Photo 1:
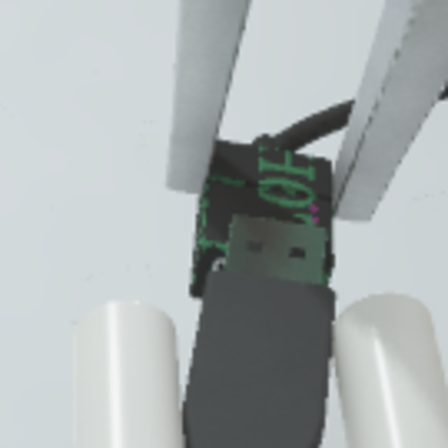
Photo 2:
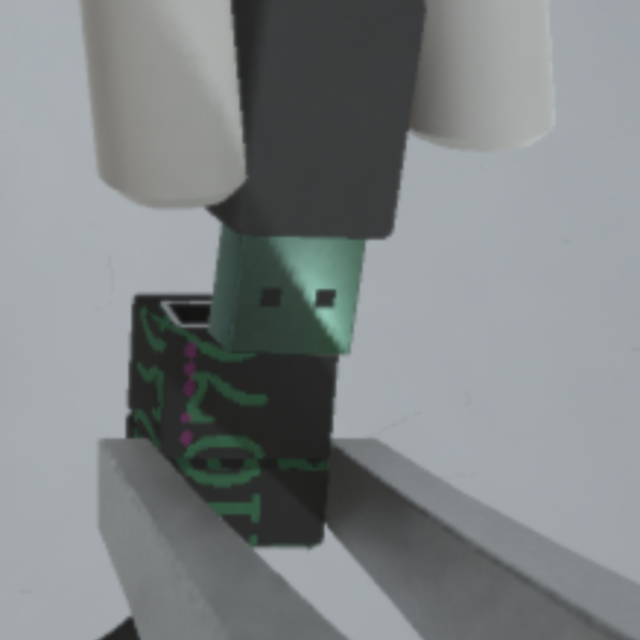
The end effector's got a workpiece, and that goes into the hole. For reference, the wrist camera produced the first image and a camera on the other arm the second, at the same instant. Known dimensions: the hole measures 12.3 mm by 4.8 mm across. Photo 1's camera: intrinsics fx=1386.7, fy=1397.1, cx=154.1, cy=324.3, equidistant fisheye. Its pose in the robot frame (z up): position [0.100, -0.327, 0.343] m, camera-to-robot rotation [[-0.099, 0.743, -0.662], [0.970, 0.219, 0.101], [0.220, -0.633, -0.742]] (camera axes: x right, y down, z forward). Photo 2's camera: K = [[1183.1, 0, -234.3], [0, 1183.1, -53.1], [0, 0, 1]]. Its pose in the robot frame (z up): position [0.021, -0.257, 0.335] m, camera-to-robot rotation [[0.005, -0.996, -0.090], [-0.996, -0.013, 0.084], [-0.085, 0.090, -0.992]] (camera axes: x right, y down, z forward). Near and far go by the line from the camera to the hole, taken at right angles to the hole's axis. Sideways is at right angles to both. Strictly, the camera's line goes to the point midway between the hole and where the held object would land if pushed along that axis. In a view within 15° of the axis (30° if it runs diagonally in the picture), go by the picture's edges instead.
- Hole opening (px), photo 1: (260, 282)
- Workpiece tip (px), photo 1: (278, 233)
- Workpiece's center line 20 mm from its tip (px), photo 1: (263, 345)
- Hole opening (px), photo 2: (232, 314)
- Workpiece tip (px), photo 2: (277, 344)
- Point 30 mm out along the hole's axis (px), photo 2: (251, 33)
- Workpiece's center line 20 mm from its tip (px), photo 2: (305, 141)
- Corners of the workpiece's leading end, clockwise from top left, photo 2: (206, 331), (324, 334), (351, 357), (228, 354)
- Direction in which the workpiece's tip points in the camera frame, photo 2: [-0.07, 0.99, 0.14]
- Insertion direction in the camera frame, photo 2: [0.00, 0.99, 0.16]
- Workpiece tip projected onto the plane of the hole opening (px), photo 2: (275, 367)
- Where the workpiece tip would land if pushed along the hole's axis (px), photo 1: (278, 221)

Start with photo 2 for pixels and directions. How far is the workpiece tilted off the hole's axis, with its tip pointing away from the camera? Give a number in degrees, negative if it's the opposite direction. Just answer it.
-3

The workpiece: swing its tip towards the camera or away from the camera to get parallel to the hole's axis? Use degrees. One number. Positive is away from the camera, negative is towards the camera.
3

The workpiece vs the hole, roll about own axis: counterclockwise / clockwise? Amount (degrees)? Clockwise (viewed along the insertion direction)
5° counterclockwise

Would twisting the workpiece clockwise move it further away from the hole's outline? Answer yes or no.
No

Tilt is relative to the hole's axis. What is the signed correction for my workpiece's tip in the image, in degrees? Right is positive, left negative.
3°

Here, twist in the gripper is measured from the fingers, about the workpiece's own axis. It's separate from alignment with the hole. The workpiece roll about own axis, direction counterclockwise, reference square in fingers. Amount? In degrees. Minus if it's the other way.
-3

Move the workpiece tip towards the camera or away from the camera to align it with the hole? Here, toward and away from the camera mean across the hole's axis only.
Away

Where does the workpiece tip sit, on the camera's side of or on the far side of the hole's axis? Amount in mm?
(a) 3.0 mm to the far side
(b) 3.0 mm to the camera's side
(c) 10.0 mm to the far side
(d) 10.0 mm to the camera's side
d

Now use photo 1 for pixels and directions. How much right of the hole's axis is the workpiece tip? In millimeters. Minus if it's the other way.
2.0

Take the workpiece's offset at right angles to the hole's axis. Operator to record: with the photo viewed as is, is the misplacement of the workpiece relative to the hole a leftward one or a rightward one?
Rightward
